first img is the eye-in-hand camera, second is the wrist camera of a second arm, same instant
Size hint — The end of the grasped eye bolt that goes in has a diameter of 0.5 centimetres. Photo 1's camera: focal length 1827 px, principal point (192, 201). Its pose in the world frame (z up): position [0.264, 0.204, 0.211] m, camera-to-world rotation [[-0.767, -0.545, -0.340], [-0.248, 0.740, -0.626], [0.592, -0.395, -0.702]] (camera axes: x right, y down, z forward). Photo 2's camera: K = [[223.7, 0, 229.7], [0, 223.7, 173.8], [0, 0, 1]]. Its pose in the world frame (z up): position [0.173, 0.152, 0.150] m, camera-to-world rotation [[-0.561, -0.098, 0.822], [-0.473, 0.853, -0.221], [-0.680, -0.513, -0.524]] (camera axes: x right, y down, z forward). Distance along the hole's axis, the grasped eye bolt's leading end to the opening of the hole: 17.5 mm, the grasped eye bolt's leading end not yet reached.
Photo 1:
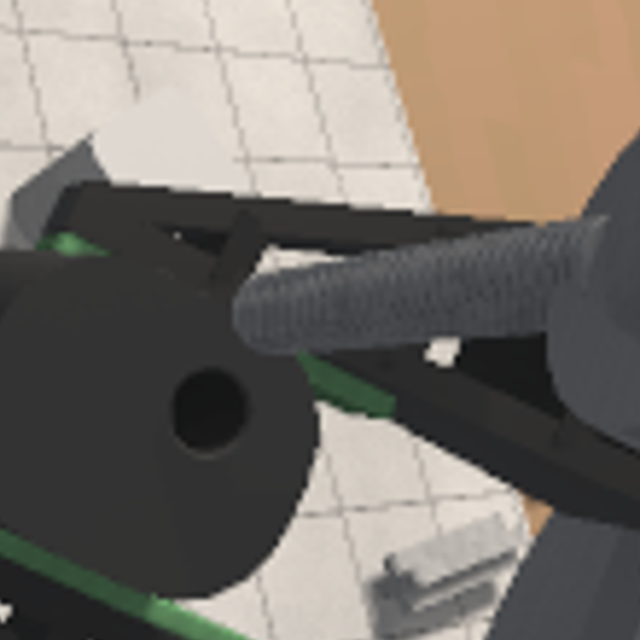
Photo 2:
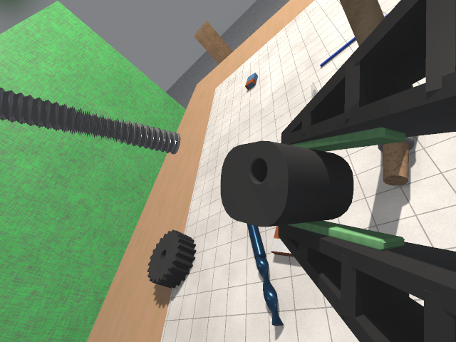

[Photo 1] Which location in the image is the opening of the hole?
(210, 412)

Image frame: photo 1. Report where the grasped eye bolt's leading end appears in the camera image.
(268, 313)

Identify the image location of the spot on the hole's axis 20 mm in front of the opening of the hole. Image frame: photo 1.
(352, 448)

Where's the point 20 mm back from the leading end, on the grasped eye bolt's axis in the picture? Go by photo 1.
(448, 290)

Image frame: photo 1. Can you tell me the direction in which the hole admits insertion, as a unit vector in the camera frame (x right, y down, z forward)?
[-0.41, 0.00, 0.91]

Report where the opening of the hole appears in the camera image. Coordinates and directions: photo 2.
(258, 170)

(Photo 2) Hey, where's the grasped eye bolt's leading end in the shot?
(176, 143)

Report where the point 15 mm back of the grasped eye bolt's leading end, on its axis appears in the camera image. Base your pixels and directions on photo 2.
(98, 126)

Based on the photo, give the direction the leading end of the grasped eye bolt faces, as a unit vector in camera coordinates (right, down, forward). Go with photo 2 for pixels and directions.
[0.84, 0.15, 0.52]

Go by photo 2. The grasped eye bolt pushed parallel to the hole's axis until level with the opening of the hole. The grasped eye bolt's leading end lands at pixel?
(240, 152)

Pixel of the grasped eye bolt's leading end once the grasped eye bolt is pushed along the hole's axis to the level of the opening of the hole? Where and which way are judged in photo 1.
(152, 299)

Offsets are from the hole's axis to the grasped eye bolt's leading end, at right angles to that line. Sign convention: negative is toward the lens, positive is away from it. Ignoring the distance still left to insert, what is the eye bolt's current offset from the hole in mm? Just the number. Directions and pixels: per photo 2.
7.9

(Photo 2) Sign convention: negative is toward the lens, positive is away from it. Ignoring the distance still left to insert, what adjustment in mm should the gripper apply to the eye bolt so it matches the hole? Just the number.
-7.9

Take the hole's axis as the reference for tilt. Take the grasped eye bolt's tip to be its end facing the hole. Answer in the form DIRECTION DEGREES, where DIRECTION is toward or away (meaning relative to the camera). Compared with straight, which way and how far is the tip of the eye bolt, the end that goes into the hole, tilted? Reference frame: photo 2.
toward 4

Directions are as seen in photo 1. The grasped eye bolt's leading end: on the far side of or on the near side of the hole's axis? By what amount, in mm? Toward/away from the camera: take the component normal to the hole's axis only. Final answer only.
5.8 mm to the near side

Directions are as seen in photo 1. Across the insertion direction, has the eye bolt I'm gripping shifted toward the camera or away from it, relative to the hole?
It has shifted toward the camera.

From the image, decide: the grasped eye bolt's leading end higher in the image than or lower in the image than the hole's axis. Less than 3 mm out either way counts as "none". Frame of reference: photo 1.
higher

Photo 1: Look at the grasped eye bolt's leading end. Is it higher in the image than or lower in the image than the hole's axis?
higher
